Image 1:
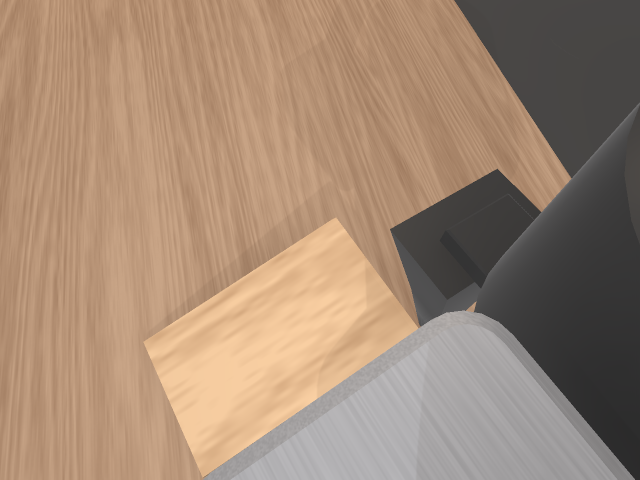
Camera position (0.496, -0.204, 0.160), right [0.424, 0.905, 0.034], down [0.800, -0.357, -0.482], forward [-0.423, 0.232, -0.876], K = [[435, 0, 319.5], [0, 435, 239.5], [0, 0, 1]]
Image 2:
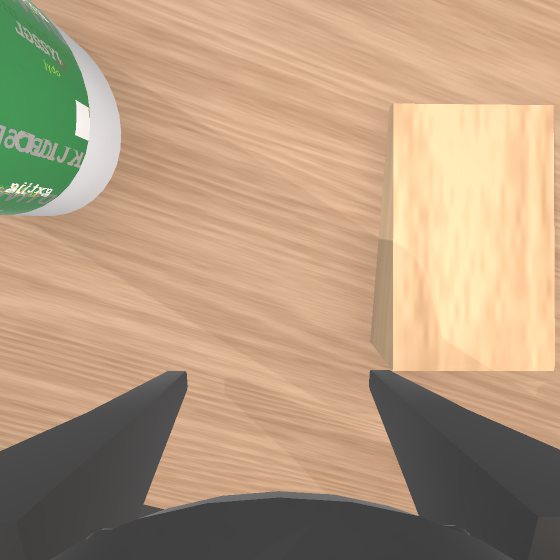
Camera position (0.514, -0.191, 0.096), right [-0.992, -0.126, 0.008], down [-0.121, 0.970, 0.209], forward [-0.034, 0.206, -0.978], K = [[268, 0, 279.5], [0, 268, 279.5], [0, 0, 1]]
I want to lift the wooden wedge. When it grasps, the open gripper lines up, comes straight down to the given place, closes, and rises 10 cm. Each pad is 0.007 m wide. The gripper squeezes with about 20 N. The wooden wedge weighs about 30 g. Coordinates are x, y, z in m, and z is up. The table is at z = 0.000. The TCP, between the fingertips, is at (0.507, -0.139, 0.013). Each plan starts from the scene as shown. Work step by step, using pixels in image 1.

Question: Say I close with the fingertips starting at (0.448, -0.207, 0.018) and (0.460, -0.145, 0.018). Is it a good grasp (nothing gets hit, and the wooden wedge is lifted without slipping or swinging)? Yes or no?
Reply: Open fingertips: (233, 331) and (412, 291)
Their height above the table: 0.018 m
Way in: clear.
The fingers overlap it by 0.002 m from their tips.
They meet a corner or a slope.
That's too steep for friction to hold.
Answer: No

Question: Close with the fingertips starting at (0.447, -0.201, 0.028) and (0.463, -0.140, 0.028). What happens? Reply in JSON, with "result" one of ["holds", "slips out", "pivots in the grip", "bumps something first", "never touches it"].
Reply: Open fingertips: (246, 314) and (435, 281)
Their height above the table: 0.028 m
Way in: clear.
Between the pads: nothing. They close 0.007 m short of it.
Answer: {"result": "never touches it"}

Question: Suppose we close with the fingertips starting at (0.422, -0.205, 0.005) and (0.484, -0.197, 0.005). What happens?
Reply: Open fingertips: (220, 280) and (306, 430)
Their height above the table: 0.005 m
Way in: clear.
The fingers overlap it by 0.007 m from their tips.
Width at the pads: 0.050 m
Once gripped, the pads press on it head-on.
Weight: about 30 g
Center of mass: (300, 325), 0.017 m horizontally from the middle of where it's gripped
The pads can hold that.
Answer: It's held firmly, and lifts cleanly.
